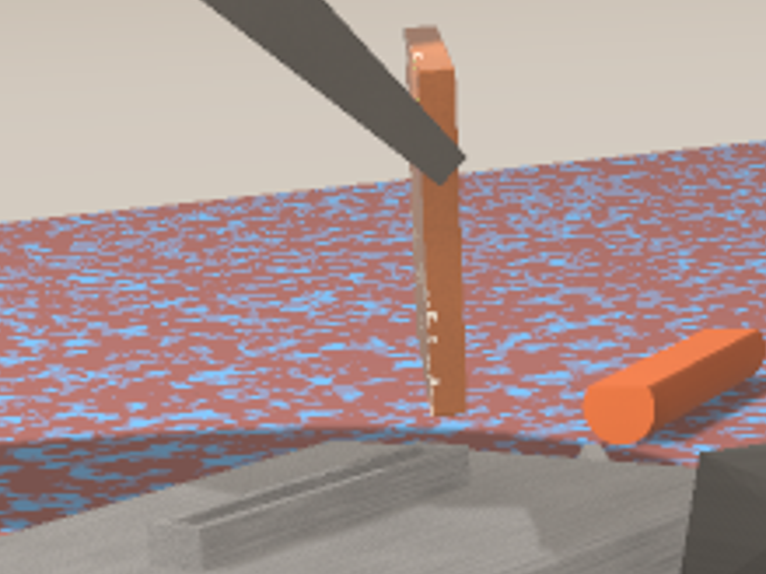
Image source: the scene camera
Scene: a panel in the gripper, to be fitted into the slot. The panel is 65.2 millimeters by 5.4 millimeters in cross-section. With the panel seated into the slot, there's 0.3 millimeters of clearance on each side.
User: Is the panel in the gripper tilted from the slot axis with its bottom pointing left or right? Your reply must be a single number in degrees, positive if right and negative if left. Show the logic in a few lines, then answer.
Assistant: Bottom at (440, 371)
50 mm back along its center line: (428, 52)
If it were straight, that would be at (422, 51)
The difference has a component of 4.9 px right
At about 6.48 px/mm, that's 4.9 / 6.48 = 0.8 mm
Its rear end leans asin(0.8 / 50) = 1° that way, so its bottom points left
Answer: -1

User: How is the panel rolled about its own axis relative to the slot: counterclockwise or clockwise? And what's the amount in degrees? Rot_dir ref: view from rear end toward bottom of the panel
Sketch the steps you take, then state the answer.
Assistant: Across its bottom, its midline runs from (423, 371) to (457, 370)
Matched to the slot, that would run from (426, 369) to (454, 372)
So it's rolled about 38° counterclockwise
Answer: counterclockwise, 38 degrees

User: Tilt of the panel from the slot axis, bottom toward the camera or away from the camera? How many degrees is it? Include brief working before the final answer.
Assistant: If it were straight, the panel would be seen about 81° from end-on
It's seen about 78° from end-on
Its rear end leans 81 - 78 = 3° toward the camera, so its bottom points away from the camera
Answer: away, 3 degrees

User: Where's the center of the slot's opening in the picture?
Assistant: (315, 482)

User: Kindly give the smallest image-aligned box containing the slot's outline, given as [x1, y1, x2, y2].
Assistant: [167, 444, 449, 524]

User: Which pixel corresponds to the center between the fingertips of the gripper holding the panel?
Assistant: (443, 158)

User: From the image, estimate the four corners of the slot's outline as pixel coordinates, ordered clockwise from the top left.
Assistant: (167, 521), (420, 444), (449, 446), (197, 524)

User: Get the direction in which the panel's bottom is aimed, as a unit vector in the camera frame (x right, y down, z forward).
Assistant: [0.04, 0.97, 0.25]

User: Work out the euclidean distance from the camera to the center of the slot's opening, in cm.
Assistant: 48.3 cm

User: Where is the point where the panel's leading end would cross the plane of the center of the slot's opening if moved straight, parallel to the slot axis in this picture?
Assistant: (446, 476)
